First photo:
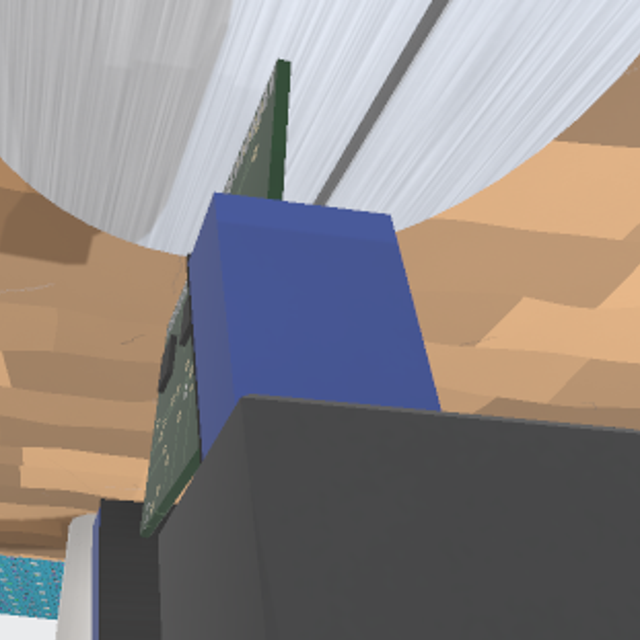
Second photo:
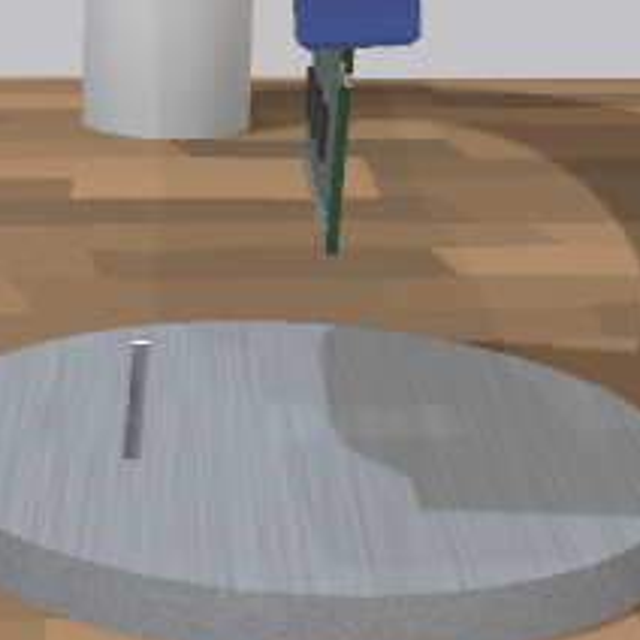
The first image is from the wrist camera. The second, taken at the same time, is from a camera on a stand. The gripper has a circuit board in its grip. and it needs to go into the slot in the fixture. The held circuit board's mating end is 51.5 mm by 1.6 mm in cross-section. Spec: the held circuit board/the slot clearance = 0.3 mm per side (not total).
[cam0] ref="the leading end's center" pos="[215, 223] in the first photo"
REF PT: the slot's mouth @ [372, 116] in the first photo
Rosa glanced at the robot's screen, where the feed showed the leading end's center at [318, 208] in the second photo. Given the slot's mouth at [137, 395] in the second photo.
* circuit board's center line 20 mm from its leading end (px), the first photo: [202, 336]
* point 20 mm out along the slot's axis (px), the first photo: [378, 209]
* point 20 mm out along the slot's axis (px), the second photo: [140, 264]
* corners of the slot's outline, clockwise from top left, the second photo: [134, 342], [148, 342], [140, 458], [124, 458]
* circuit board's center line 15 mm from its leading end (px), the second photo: [327, 107]
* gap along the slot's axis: 29 mm
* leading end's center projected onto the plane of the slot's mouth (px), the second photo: [311, 402]
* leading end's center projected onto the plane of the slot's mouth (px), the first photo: [222, 84]
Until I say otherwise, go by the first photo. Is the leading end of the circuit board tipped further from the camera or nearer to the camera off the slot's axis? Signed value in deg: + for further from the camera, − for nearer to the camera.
1
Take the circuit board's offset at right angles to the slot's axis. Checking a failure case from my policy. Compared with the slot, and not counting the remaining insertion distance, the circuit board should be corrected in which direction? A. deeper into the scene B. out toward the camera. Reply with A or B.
A
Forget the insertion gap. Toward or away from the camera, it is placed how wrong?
Too much toward the camera
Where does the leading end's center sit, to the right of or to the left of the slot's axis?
left
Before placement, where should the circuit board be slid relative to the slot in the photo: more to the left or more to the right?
It should be slid more to the right.
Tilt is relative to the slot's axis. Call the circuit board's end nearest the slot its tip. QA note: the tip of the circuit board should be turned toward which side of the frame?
Left
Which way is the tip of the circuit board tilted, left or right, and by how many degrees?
Right, 2 degrees
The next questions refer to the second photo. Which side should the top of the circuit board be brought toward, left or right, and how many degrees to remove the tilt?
Left, 3°
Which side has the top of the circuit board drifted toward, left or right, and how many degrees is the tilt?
Right, 3°
